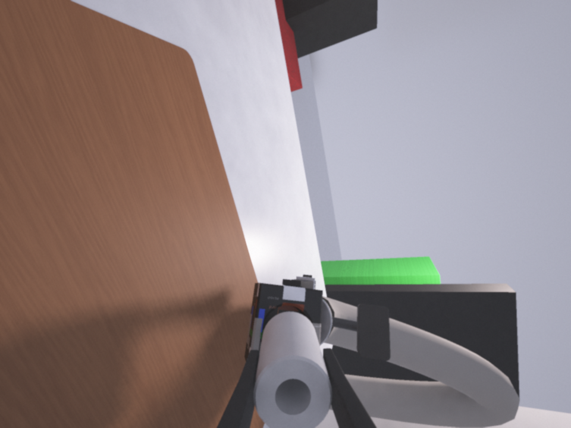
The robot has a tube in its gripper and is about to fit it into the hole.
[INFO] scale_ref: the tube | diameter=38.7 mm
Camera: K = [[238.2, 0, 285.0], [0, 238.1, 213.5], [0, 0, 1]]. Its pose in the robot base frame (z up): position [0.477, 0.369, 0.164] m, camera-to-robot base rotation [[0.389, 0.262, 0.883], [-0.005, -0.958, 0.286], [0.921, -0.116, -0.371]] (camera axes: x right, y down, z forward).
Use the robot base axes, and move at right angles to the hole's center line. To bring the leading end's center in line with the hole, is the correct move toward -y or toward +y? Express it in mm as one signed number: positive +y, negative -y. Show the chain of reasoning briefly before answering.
Move to the right ≈ 2.8 mm, along [0.60, -0.01, 0.80]
Move toward the bottom of the picture ≈ -1.0 mm, along [0.00, -1.00, 0.00]
y: 2.8 × -0.01 + -1.0 × -1.0 = 1.0 mm
=> +1.0
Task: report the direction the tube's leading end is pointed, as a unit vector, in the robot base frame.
[0.88, 0.28, -0.39]
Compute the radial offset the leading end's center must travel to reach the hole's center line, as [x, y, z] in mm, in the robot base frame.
[1.7, 1.0, 2.3]
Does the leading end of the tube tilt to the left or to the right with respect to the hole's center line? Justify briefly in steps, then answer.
Leading end at [289, 338]
50 mm back along its center line: [292, 389]
If it were straight, that would be at [314, 358]
The difference has a component of 20.5 px to the left
At about 1.86 px/mm, that's 20.5 / 1.86 = 11.0 mm
Its back end leans asin(11.0 / 50) = 13° that way, so its leading end points to the right
=> right
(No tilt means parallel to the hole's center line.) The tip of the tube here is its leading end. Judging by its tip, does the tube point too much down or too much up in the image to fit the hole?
up
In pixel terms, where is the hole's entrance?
[287, 332]
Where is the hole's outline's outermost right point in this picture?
[311, 331]
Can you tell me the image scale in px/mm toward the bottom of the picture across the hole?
1.4
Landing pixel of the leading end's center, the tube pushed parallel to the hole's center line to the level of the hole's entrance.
[284, 334]
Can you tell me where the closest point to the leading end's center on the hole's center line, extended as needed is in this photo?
[293, 336]
